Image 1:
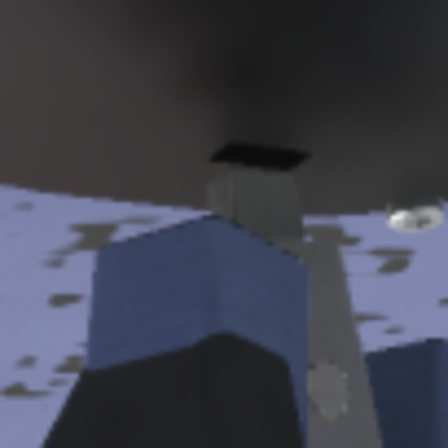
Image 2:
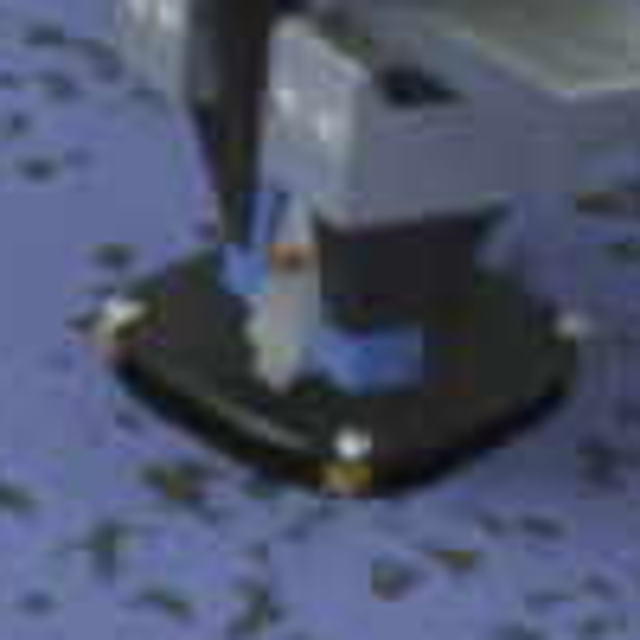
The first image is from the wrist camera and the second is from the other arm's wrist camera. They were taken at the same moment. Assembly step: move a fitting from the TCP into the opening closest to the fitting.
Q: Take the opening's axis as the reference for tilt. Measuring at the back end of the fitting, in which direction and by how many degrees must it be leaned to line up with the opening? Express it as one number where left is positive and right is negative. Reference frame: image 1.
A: +6°

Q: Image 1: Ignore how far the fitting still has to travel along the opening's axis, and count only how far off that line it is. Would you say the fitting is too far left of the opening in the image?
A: Yes

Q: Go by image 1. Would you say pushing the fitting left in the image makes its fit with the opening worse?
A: Yes

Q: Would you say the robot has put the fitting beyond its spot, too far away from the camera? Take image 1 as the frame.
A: Yes

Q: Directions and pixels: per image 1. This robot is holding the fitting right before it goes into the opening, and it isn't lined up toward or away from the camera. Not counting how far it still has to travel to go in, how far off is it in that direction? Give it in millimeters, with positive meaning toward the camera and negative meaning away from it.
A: -1 mm
